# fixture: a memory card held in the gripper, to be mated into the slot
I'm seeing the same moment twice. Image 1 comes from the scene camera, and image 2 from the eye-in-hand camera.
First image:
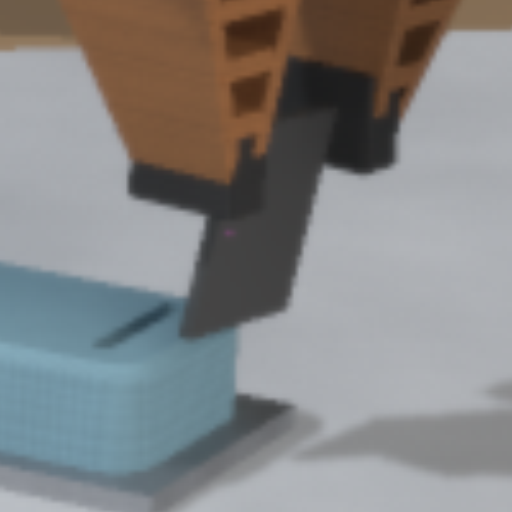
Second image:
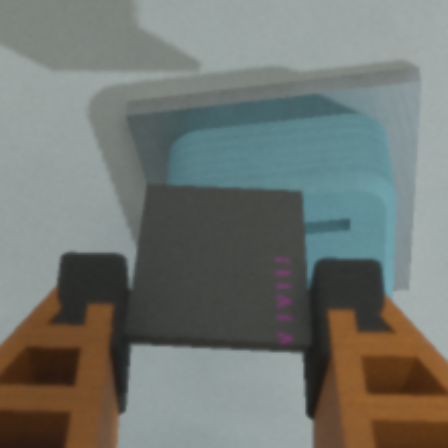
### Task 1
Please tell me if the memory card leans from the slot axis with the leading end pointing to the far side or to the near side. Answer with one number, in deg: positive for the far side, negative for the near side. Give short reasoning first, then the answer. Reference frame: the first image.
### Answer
If it were straight, the memory card would be seen about 73° from end-on
It's seen about 68° from end-on
Its rear end leans 73 - 68 = 5° to the near side, so its leading end points to the far side
=> 5
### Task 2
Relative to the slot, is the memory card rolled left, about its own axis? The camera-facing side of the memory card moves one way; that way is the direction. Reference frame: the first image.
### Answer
Yes
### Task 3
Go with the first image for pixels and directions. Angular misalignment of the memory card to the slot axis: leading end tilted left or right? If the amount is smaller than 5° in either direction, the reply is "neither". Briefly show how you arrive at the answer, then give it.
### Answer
Leading end at (233, 323)
30 mm back along its center line: (281, 129)
If it were straight, that would be at (244, 119)
The difference has a component of 36.7 px right
At about 7.14 px/mm, that's 36.7 / 7.14 = 5.1 mm
Its rear end leans asin(5.1 / 30) = 10° that way, so its leading end points left
=> Left
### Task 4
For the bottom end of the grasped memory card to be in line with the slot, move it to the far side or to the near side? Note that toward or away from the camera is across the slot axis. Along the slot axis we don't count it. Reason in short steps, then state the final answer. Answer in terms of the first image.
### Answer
The first image: leading end at (233, 323), slot at (138, 325)
The second image: leading end at (224, 191), slot at (273, 231)
Let g be the gap along the axis, d the offset away from the first image's camera, and s the offset to the right in the first image
s ≈ 13.4 mm
In the first image it looks 0.9 mm out along the axis: 0.95 g + 0.3 d = 0.9
In the second image it looks -7.3 mm across the axis (right is positive): -0.88 d - 0.48 s = -7.3
Solving: g = 0.6 mm, d = 1.0 mm
=> Near side
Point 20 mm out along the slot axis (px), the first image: (145, 189)
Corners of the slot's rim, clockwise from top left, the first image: (88, 345), (167, 301), (186, 305), (108, 349)
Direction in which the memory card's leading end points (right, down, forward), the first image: [-0.22, 0.93, 0.31]
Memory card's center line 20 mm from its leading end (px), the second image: (220, 280)
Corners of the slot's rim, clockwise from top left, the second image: (197, 232), (349, 218), (350, 230), (200, 243)
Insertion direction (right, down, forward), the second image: [0.03, -0.82, 0.58]
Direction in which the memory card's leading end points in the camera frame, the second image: [0.06, -0.69, 0.72]
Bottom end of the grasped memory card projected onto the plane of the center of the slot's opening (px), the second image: (224, 188)
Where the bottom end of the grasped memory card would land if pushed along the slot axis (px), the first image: (232, 328)
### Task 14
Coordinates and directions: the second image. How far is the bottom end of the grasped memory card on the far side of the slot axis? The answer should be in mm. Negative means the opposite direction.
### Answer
-11.0
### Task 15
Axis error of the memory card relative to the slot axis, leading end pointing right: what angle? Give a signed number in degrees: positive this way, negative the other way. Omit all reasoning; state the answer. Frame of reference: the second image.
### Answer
1
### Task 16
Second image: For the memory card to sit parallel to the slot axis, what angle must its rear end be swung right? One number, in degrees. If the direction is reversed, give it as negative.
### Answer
1
